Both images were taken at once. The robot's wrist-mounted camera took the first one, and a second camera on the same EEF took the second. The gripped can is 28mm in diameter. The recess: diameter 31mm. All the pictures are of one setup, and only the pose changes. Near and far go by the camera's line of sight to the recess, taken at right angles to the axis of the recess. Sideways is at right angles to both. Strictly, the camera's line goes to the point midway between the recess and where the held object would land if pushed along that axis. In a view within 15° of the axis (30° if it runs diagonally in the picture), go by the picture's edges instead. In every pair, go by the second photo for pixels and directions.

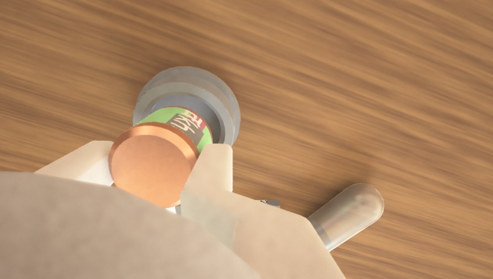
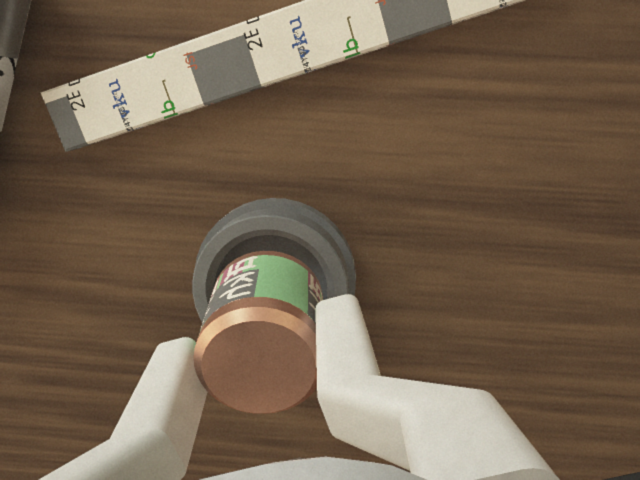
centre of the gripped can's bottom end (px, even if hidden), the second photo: [268, 295]

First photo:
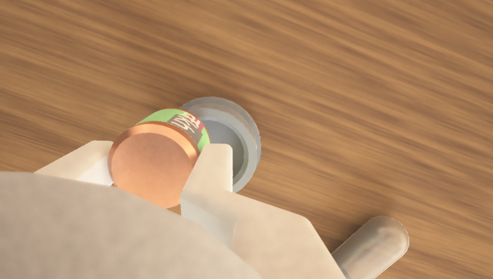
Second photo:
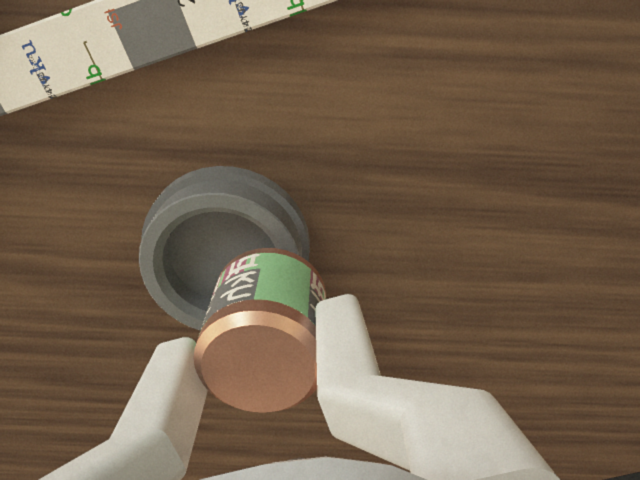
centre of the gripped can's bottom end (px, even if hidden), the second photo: [271, 291]

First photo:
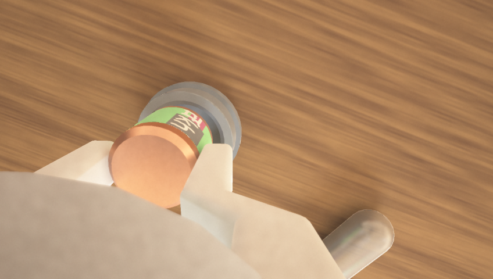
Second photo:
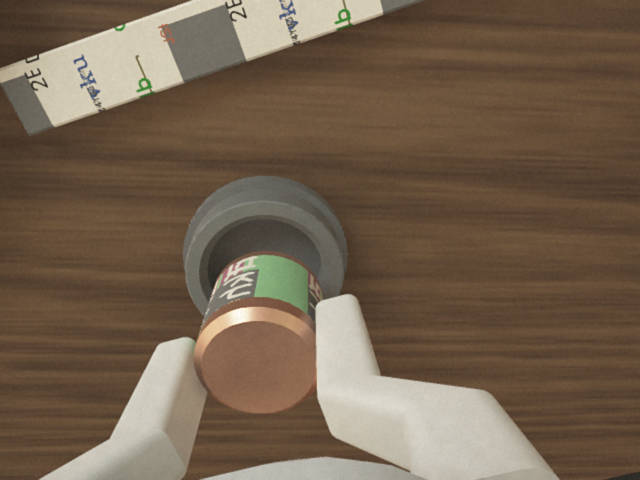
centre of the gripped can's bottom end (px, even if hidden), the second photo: [268, 295]

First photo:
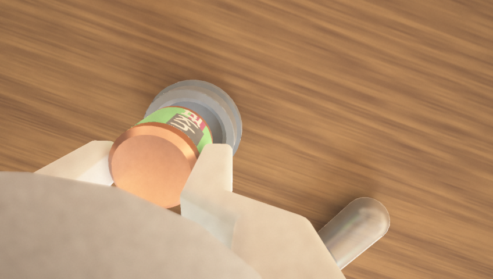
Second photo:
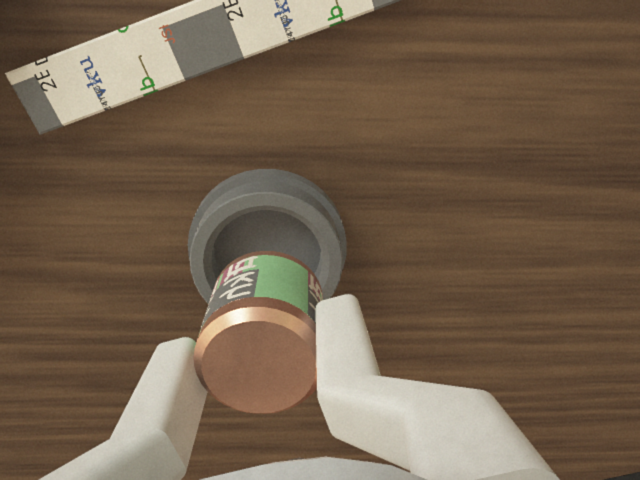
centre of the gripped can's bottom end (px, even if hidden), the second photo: [268, 295]

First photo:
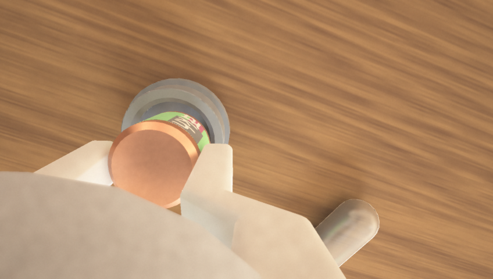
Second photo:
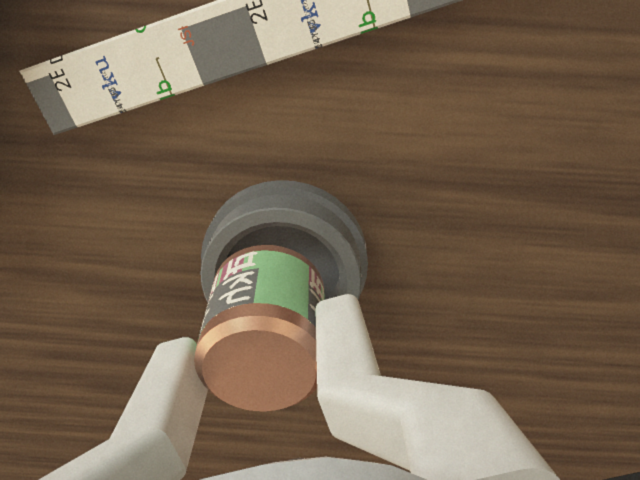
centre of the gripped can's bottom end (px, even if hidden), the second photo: [269, 286]

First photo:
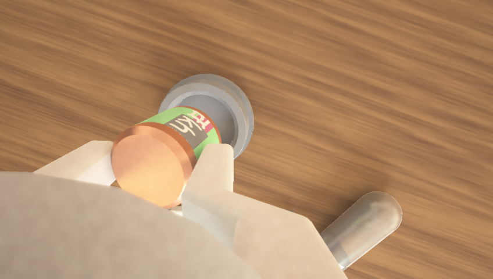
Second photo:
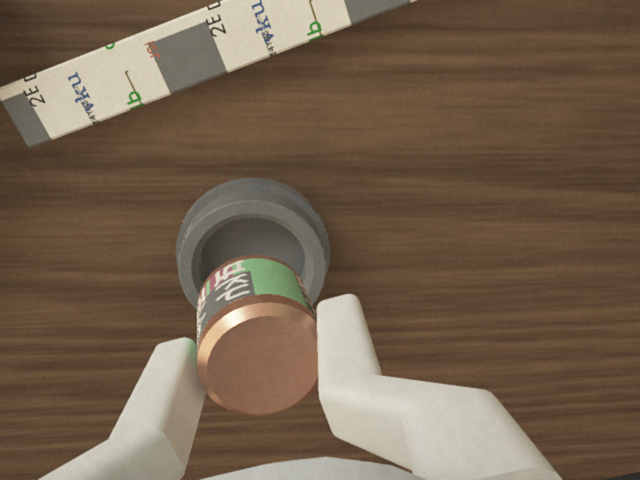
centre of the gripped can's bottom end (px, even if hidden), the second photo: [252, 301]
